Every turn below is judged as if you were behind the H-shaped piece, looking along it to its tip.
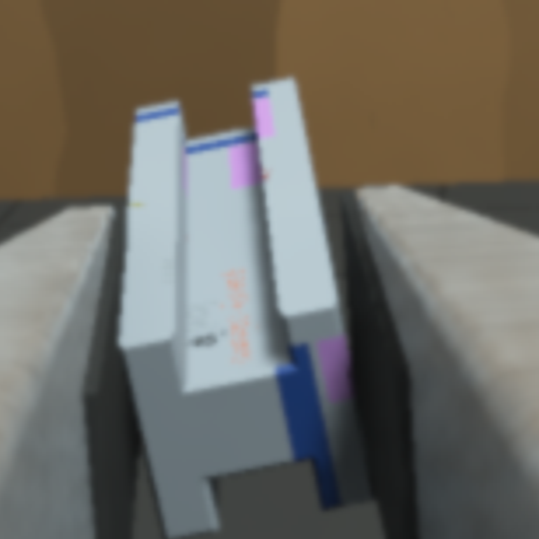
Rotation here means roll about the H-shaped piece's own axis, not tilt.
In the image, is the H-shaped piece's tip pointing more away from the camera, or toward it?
Away

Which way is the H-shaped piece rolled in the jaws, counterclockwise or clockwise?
Counterclockwise
